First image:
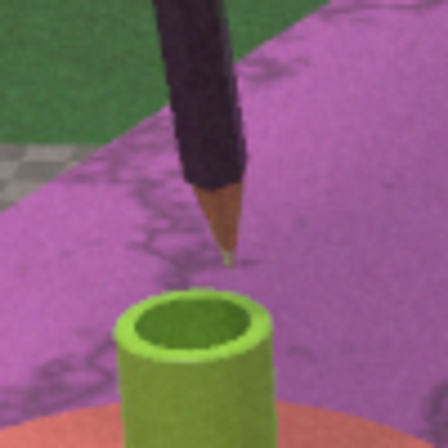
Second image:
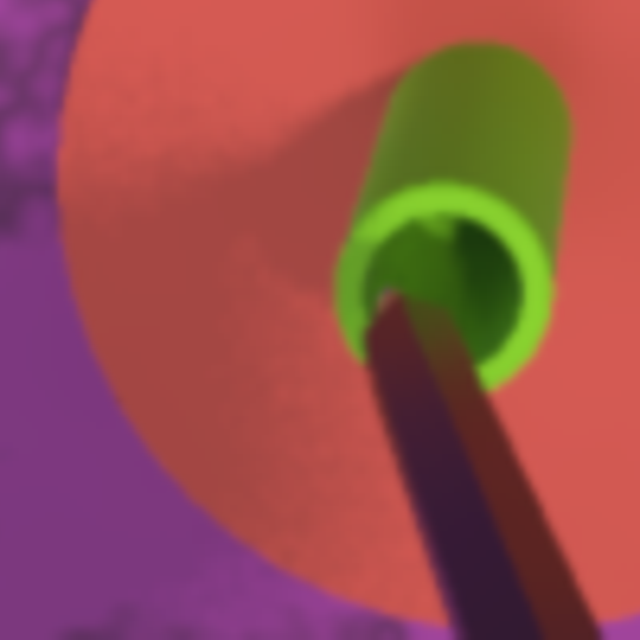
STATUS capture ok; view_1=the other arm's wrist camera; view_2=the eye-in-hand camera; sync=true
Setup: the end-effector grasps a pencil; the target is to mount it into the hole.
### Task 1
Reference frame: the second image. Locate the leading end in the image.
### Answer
(387, 294)
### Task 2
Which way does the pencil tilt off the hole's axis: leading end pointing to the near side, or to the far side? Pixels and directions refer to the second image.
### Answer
far side
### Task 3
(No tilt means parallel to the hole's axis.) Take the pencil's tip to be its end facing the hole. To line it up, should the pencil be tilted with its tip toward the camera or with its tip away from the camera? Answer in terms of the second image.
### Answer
Tilt it 12° with its tip toward the camera.
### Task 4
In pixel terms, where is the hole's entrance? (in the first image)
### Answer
(192, 323)
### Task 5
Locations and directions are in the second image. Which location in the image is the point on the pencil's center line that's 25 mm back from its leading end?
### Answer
(420, 377)
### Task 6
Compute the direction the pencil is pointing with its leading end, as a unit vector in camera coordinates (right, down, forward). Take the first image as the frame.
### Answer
[0.14, 0.76, 0.64]
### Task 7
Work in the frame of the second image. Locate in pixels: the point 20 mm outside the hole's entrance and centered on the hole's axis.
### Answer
(420, 398)
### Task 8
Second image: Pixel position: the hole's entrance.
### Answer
(443, 293)
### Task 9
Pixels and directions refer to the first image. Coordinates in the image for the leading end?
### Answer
(231, 268)
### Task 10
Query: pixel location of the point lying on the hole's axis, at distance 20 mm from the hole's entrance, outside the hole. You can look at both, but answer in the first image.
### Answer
(183, 181)
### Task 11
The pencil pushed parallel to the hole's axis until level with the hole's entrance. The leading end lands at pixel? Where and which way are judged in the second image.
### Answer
(397, 258)
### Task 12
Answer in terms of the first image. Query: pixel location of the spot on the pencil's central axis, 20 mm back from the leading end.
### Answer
(212, 146)
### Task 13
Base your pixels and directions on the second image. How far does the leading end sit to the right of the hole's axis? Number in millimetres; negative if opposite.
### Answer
-4.9
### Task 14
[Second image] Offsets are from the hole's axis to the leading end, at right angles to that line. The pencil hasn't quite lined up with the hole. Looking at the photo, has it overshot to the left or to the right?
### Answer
It has overshot to the left.
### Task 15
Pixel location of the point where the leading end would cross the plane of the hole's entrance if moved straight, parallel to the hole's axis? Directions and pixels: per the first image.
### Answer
(234, 320)
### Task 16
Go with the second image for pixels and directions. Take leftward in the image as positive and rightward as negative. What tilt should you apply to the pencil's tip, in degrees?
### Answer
-10°
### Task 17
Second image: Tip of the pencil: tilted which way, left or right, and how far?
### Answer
10° to the left
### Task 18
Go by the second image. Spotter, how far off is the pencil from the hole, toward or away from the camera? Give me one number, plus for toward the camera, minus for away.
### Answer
+2.2 mm
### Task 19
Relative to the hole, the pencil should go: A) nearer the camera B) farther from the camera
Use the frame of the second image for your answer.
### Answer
B
